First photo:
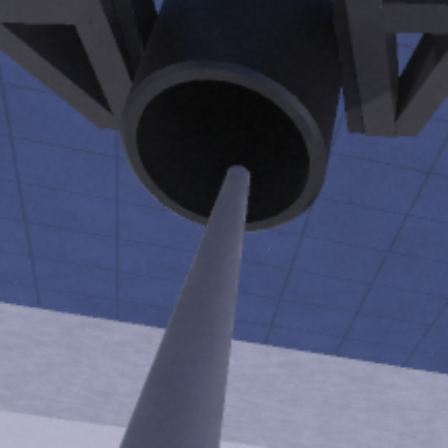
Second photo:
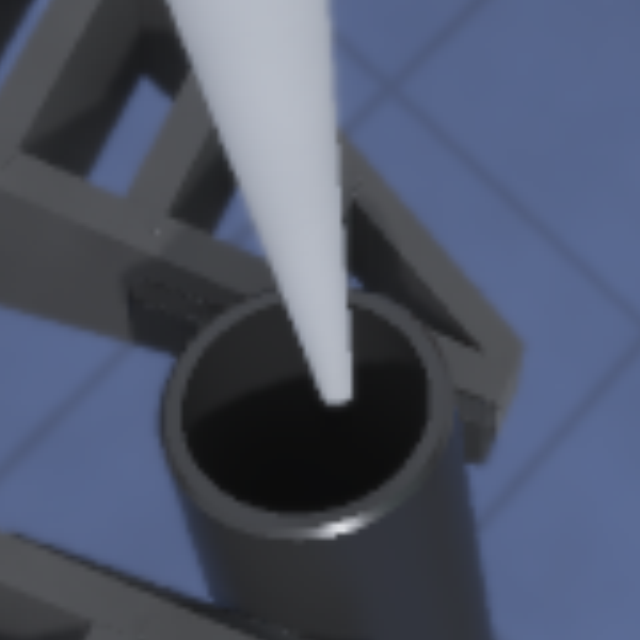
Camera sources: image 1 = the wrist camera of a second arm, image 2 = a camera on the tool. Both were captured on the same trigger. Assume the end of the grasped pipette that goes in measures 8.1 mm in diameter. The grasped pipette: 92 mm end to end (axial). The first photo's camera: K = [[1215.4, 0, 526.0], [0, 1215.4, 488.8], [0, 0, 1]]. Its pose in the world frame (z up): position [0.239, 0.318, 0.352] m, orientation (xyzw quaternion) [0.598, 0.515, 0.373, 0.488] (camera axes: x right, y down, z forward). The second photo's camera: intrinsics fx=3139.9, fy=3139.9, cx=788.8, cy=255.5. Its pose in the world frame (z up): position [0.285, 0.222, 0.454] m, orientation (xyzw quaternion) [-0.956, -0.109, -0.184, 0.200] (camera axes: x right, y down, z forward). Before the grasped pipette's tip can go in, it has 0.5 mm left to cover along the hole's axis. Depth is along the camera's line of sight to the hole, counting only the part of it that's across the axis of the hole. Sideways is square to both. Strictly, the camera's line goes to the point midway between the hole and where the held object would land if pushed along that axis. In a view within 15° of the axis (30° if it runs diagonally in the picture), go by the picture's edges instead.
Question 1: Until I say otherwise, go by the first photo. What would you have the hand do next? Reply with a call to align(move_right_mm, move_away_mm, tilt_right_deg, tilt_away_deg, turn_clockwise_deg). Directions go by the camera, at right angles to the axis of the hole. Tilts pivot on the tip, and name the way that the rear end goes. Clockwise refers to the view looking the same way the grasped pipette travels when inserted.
align(-1.4, -0.9, 0, 0, 0)
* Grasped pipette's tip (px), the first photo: (239, 174)
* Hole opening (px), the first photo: (223, 155)
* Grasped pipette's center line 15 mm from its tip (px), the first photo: (204, 314)
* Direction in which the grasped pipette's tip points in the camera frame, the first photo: [0.00, -0.78, 0.63]
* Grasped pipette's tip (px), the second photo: (336, 389)
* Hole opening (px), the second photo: (305, 404)
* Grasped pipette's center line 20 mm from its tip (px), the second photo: (287, 165)
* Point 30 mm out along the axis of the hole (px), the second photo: (221, 49)
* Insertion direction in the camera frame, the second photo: [-0.01, 0.54, 0.84]
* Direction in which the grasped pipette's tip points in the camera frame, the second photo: [-0.01, 0.54, 0.84]
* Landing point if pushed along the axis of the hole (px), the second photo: (337, 395)
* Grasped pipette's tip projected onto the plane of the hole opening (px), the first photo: (240, 170)
